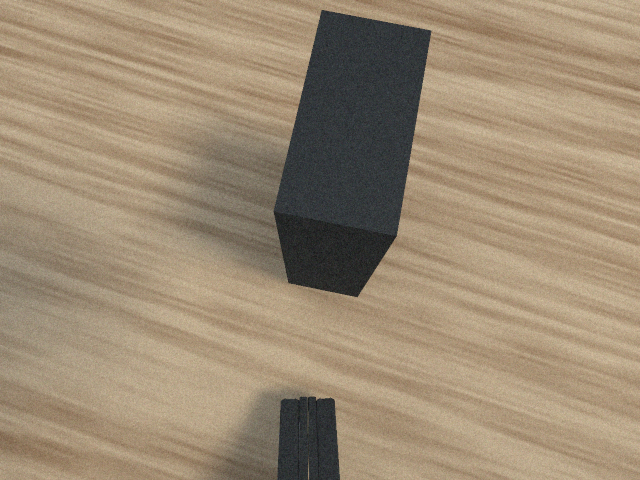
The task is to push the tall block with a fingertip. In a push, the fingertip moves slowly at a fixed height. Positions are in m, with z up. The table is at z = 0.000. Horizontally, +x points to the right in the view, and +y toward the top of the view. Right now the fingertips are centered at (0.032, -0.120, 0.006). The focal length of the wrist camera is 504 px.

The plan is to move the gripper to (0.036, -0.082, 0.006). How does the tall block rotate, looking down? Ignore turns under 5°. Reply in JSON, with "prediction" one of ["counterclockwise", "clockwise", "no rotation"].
{"prediction": "no rotation"}

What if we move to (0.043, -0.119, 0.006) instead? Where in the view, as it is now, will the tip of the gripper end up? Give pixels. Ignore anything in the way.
(347, 409)
